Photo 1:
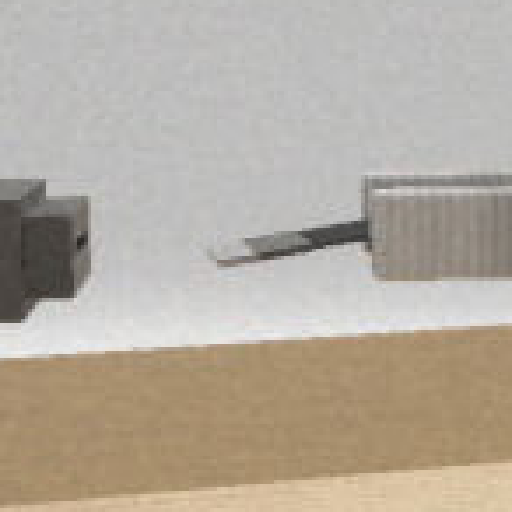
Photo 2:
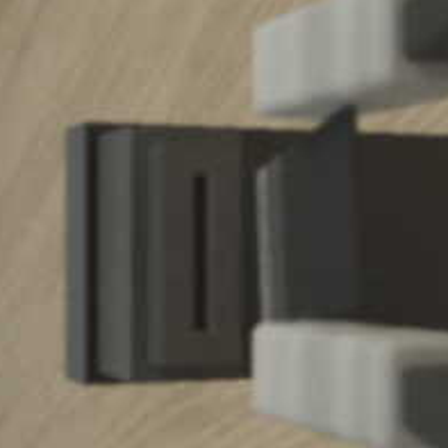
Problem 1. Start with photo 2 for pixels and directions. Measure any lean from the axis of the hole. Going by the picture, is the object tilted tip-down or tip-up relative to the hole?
tip-down
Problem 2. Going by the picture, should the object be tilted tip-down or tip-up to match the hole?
tip-up
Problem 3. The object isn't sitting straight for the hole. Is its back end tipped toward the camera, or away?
Toward
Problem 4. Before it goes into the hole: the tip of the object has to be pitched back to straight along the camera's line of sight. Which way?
Toward the lens
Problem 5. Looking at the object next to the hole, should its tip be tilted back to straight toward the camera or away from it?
Its tip should be tilted back toward the camera.
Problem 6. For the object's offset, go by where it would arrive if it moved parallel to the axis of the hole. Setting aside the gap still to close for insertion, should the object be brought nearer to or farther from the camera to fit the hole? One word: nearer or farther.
nearer
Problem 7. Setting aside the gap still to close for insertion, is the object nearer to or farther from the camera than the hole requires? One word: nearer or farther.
farther
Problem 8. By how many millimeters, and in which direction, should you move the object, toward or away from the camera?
1.5 mm toward the camera
